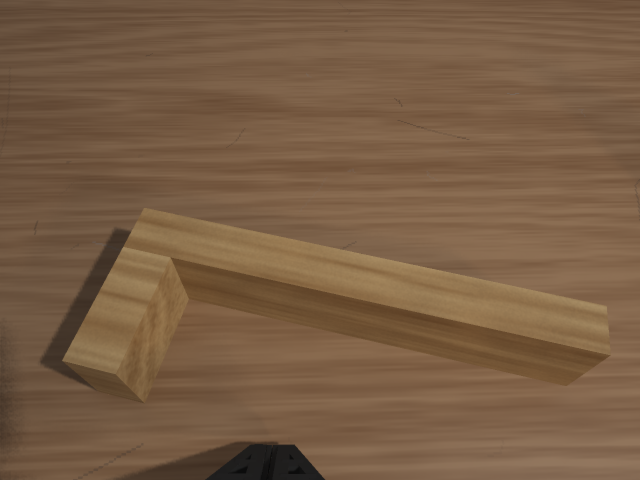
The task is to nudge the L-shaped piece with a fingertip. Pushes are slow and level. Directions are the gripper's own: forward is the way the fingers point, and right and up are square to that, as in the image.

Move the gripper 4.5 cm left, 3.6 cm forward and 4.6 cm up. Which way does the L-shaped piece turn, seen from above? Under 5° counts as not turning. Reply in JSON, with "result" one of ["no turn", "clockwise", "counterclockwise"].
{"result": "clockwise"}
